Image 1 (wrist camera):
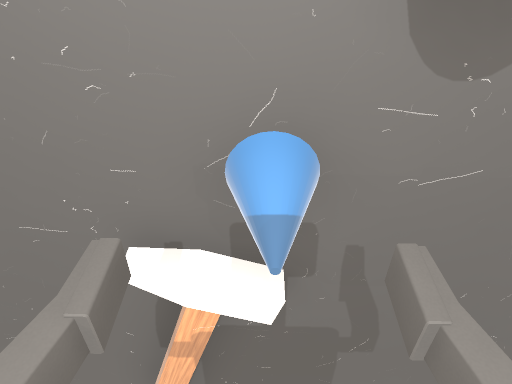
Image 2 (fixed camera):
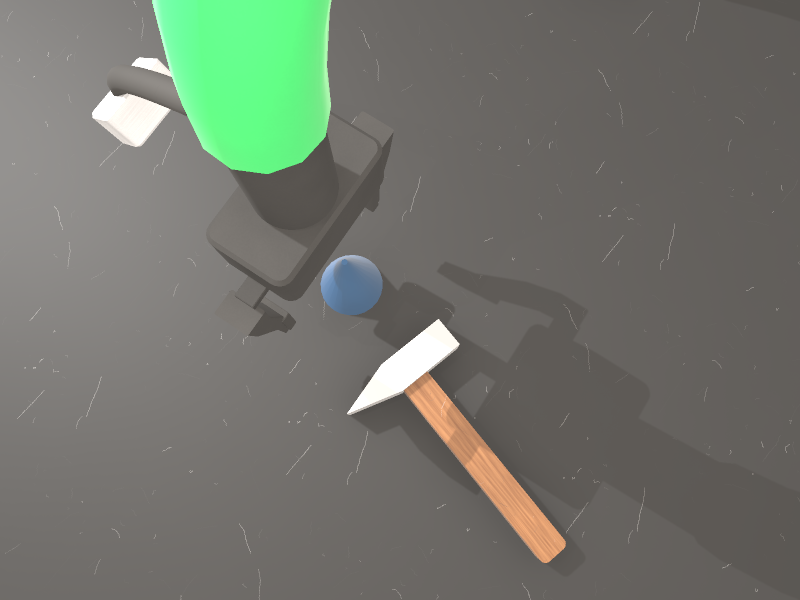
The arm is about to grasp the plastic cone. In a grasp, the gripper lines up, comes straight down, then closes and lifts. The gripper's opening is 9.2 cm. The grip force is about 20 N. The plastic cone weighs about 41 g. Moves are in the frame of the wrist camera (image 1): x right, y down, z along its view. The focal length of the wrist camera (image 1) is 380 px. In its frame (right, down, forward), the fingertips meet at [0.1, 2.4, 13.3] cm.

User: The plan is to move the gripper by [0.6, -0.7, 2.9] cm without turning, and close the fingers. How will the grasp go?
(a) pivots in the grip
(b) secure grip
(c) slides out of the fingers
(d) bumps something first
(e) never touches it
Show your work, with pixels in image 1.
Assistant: Open fingertips: [162, 230] and [378, 234]
Their height above the table: 4.4 cm
Way in: clear.
The fingers overlap it by 2.2 cm from their tips.
Width at the pads: 1.8 cm
Once gripped, the pads press on it about 20° from head-on.
Weight: about 41 g
Center of mass: [272, 194], 0.0 cm horizontally from the middle of where it's gripped
The pads can hold that.
Answer: b

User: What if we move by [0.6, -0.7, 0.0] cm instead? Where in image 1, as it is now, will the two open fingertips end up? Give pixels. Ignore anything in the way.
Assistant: [143, 237] and [406, 241]

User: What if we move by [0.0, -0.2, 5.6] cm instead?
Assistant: [165, 234] and [349, 237]

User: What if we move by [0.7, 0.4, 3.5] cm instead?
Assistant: [168, 251] and [376, 255]

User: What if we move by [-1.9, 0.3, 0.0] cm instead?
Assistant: [71, 267] and [334, 272]

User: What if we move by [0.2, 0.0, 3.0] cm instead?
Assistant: [156, 245] and [370, 249]
